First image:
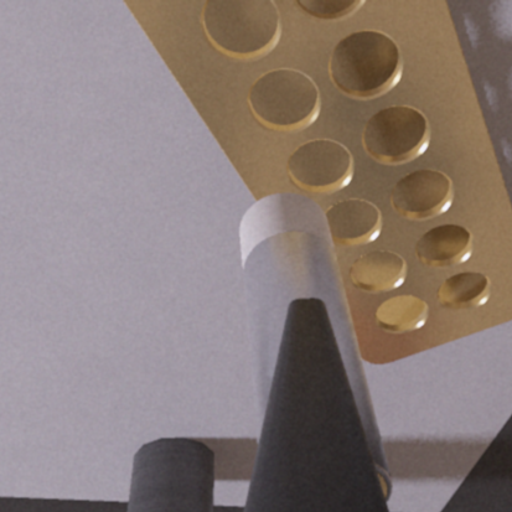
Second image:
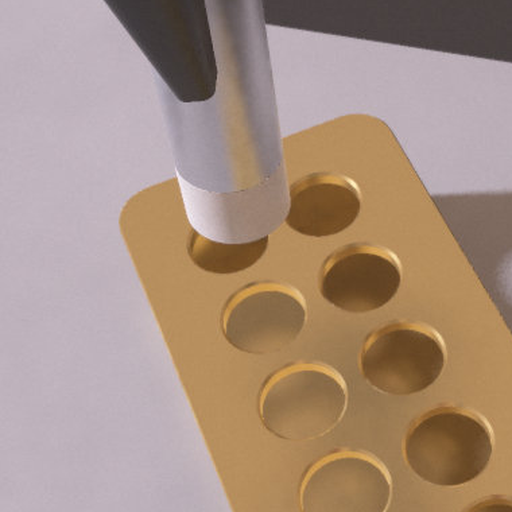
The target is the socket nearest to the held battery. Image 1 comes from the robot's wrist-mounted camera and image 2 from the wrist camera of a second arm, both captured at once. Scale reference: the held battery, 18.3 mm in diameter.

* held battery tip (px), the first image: (284, 229)
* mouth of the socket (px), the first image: (284, 102)
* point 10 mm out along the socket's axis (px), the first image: (286, 122)
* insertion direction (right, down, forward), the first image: [-0.11, -0.71, 0.70]
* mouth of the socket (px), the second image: (302, 399)
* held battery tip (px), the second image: (239, 205)
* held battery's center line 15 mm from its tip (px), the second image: (227, 146)
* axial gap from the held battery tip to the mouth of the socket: 62.1 mm
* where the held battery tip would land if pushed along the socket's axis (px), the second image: (290, 373)
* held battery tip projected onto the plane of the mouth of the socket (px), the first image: (272, 81)
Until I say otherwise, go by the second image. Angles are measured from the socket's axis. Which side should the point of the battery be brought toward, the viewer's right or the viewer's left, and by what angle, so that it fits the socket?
The viewer's right, 4.0°
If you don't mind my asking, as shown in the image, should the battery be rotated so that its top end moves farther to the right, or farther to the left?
Its top end should move 4.0° farther to the left.
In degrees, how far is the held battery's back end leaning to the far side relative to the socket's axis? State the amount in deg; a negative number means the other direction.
3.3
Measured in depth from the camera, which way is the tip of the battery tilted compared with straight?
Toward the camera
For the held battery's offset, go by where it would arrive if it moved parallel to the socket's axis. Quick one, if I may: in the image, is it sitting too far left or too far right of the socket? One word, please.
left
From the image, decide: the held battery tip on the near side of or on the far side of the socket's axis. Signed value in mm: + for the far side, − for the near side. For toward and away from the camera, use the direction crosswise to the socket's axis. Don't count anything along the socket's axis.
7.1
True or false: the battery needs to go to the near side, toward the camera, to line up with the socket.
True
